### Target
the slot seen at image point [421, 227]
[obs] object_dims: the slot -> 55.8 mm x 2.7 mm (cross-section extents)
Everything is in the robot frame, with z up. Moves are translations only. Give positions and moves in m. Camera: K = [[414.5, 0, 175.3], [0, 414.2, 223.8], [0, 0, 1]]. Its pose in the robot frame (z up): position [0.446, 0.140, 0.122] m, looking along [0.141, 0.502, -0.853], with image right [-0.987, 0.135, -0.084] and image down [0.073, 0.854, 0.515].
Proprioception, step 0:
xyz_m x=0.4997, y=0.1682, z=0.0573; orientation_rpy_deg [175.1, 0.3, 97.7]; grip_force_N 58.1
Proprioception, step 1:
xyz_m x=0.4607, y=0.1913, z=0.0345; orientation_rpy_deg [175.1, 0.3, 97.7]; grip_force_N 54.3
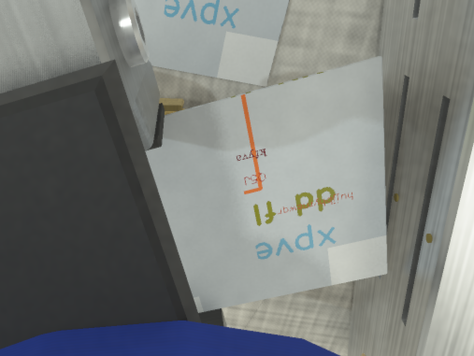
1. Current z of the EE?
0.0345 m
